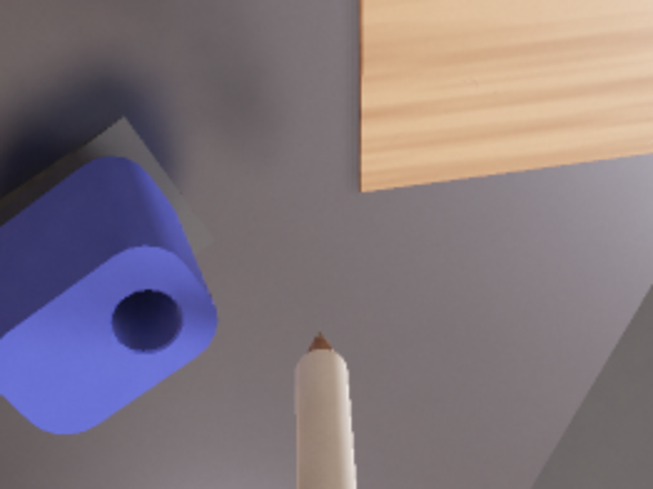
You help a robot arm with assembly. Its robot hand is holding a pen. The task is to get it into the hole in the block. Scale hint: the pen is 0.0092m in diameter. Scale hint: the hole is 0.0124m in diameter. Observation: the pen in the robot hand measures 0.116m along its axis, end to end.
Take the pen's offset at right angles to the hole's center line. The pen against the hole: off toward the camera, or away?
away
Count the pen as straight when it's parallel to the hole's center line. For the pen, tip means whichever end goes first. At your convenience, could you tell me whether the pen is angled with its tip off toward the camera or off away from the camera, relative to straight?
Away
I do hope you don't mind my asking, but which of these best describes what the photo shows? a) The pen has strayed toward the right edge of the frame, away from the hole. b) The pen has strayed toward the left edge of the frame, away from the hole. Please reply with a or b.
a
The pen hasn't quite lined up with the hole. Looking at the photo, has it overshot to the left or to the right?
It has overshot to the right.
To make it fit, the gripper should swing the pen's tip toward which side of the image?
Left
